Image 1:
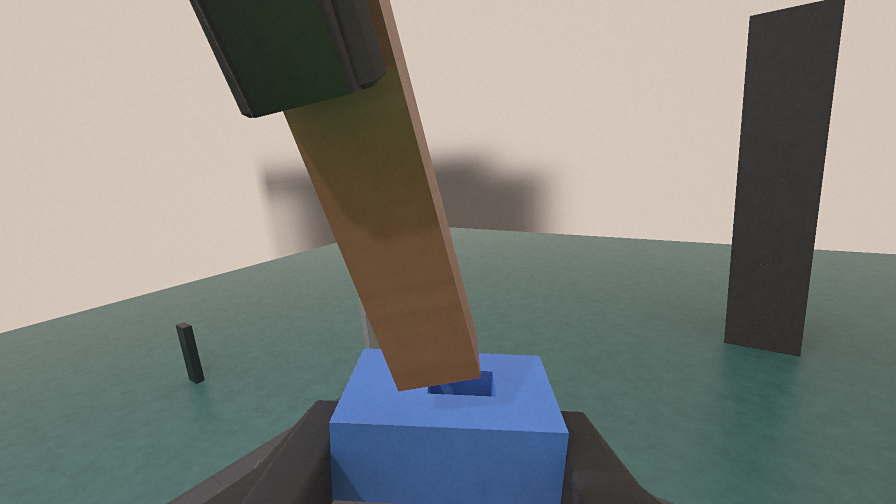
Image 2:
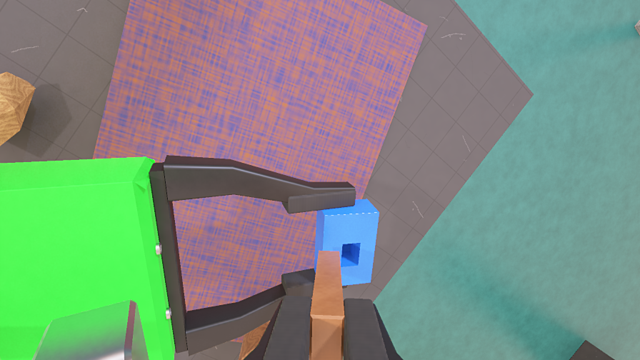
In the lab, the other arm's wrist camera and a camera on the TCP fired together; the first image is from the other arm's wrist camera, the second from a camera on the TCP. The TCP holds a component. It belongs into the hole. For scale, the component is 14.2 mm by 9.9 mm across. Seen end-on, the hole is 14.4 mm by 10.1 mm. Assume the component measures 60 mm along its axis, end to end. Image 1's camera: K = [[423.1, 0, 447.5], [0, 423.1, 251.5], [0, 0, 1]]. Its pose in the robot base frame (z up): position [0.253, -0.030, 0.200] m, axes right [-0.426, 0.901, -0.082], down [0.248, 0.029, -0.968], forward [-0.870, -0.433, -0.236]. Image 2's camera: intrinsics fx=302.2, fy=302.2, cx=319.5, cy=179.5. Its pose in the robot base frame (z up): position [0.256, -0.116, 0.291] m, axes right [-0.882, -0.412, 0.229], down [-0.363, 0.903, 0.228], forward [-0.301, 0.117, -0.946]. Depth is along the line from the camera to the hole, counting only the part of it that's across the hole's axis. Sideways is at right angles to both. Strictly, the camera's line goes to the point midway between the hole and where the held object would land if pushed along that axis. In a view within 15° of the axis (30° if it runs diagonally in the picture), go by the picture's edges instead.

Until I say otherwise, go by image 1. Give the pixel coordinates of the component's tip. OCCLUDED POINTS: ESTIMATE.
[440, 366]
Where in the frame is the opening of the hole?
[461, 381]
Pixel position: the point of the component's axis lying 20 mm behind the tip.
[410, 273]
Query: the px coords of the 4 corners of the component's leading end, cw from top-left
[408, 355], [474, 343], [477, 378], [403, 390]
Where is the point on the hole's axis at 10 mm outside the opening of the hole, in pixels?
[463, 340]
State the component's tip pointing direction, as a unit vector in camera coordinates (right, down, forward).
[0.23, 0.85, 0.48]
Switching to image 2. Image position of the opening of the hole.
[350, 255]
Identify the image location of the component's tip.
[328, 264]
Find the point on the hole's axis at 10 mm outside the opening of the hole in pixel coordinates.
[356, 266]
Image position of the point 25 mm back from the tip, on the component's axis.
[328, 287]
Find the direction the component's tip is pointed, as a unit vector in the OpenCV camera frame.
[0.04, -0.09, 1.00]
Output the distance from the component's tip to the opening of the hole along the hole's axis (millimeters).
12.4
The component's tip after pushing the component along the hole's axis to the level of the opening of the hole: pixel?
[322, 250]
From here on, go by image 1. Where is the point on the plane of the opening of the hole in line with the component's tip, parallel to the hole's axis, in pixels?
[438, 426]
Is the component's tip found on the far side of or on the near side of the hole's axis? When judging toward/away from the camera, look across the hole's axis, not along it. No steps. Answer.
near side
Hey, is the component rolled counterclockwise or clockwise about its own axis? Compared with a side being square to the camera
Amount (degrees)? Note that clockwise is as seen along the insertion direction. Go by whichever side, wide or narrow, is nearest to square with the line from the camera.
14° clockwise
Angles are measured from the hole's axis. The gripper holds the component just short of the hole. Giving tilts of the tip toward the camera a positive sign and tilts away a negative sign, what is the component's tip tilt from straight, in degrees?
-16°
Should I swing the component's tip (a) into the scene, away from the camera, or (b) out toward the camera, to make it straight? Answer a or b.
b
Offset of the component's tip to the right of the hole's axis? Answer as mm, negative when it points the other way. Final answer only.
-4.2
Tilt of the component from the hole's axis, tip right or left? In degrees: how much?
15° right
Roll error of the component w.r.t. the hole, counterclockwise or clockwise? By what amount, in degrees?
0°
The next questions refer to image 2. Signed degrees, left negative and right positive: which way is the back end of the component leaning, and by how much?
-7°
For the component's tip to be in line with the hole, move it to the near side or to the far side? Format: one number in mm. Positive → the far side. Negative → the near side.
10.6
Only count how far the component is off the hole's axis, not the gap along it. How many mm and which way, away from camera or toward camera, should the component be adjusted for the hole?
10.6 mm away from the camera.
